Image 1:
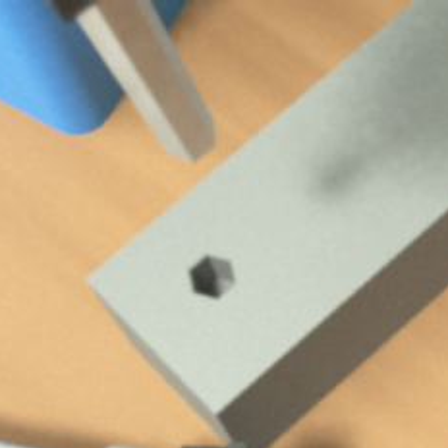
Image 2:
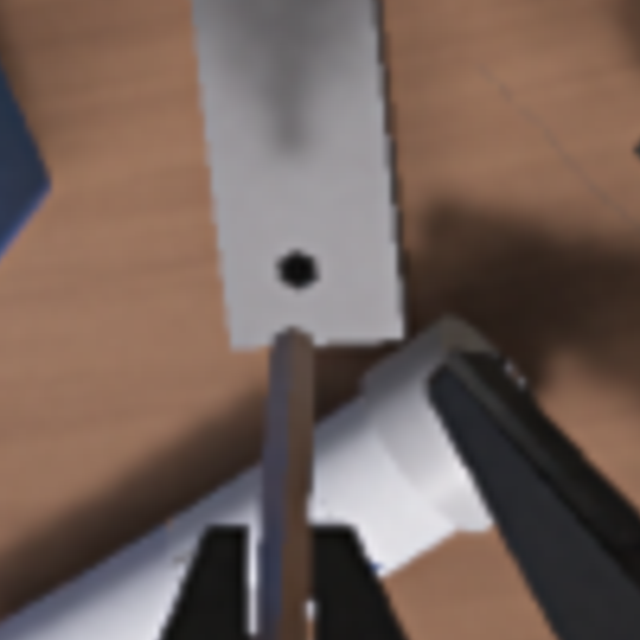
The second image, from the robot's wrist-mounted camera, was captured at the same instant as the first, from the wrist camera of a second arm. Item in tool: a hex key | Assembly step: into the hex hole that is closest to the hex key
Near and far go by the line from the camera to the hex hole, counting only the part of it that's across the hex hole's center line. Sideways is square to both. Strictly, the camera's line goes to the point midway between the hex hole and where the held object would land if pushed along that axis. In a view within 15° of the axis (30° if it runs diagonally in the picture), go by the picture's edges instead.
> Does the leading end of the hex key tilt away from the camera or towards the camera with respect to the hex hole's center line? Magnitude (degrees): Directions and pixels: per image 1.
away, 6°
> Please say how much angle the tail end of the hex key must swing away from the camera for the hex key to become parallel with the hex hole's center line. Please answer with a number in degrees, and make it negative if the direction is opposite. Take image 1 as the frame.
6
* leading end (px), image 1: (190,137)
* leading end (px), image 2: (292,344)
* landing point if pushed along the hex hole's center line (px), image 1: (245,273)
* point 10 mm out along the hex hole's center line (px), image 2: (289,302)
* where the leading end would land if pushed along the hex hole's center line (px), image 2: (313,248)
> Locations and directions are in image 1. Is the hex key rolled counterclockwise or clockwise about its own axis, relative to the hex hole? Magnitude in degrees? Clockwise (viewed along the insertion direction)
clockwise, 5°
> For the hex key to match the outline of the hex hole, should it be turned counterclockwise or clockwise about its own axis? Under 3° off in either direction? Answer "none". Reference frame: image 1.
counterclockwise
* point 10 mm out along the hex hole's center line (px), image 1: (193,234)
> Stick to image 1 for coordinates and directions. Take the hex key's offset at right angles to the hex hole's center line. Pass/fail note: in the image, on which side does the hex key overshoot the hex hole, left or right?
Right
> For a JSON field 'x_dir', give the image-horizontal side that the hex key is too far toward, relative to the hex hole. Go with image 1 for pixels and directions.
right
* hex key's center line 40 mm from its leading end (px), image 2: (282,584)
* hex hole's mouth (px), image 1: (212,276)
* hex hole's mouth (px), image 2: (297,270)
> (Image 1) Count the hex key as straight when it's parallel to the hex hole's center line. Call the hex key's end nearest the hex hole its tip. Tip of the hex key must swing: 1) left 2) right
1
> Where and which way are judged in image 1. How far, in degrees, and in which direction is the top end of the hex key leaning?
5° to the left
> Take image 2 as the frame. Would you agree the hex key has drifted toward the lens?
Yes
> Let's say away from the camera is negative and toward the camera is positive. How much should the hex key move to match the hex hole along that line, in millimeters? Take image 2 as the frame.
-3.4 mm
